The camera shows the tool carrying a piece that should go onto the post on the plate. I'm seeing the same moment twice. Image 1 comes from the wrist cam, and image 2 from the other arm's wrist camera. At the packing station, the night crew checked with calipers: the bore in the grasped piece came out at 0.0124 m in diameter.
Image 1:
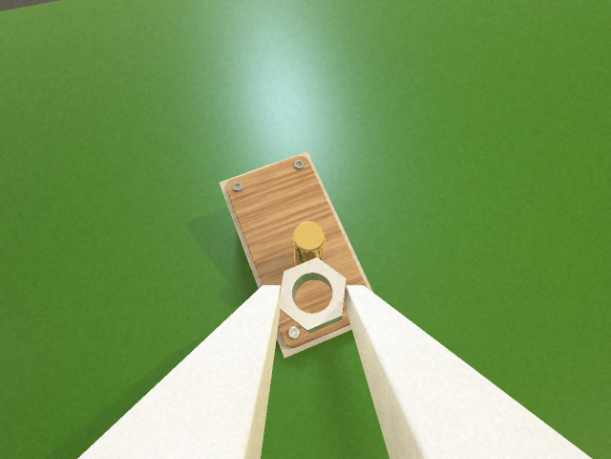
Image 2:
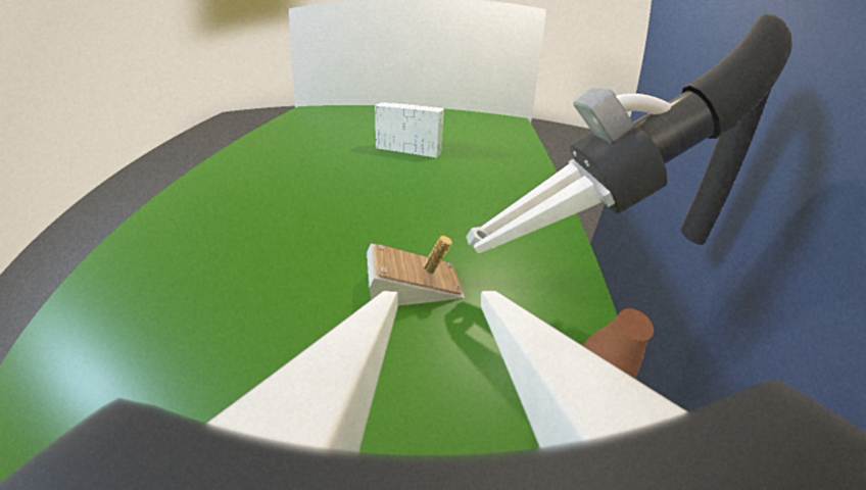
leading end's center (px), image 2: [476, 243]

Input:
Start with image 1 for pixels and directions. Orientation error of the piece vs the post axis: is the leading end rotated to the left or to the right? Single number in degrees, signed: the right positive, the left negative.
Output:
+5

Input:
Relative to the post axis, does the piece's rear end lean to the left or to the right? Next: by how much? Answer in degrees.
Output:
left, 5°
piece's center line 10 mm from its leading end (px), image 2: [482, 235]
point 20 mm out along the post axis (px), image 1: [310, 215]
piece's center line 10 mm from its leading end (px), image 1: [312, 292]
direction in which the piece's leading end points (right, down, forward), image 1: [0.08, 0.34, 0.94]
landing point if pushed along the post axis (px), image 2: [471, 252]
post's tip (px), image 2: [446, 239]
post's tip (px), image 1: [309, 235]

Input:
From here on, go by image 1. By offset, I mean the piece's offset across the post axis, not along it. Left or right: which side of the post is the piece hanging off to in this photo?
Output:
right

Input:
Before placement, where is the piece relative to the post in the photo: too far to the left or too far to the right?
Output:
It's too far to the right.
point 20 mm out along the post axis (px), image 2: [457, 221]

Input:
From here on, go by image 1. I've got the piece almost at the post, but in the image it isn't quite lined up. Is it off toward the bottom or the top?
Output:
bottom

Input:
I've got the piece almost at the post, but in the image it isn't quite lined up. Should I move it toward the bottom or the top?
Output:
top
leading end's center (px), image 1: [314, 298]
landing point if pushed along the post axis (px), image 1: [313, 303]

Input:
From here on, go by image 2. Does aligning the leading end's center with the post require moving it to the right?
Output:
no

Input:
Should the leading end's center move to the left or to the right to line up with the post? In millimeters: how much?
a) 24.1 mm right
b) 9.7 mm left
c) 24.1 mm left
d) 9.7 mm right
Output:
c

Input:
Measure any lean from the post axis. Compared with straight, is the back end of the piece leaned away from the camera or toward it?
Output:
Toward the camera
